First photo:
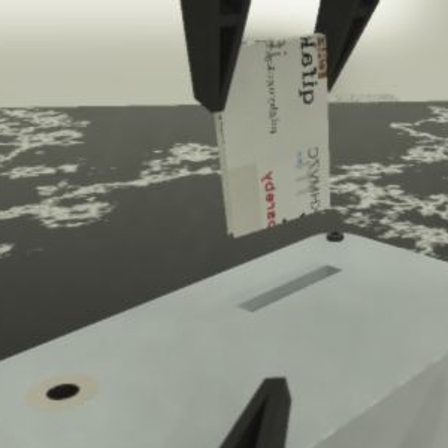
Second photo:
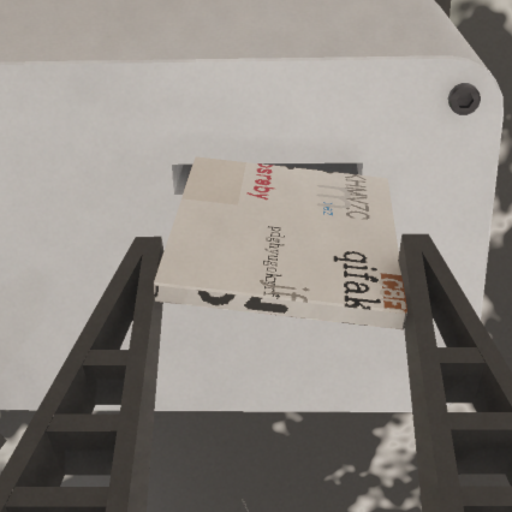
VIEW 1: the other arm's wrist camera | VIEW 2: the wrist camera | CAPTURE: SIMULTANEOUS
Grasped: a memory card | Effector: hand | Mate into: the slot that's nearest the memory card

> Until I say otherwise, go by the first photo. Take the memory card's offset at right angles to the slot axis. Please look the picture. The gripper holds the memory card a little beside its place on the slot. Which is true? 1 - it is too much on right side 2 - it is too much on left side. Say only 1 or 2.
2
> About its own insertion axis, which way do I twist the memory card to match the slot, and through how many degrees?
Counterclockwise, through 7 degrees.
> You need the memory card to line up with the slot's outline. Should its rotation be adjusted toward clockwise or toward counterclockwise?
It should be adjusted toward counterclockwise.
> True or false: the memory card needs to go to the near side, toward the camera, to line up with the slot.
True
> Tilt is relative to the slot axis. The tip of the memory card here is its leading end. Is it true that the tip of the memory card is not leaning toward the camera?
Yes
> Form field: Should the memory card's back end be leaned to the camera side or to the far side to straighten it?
The back end should be leaned 3° to the far side.
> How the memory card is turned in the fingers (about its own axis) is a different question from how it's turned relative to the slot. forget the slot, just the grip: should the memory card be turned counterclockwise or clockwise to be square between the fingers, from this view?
counterclockwise
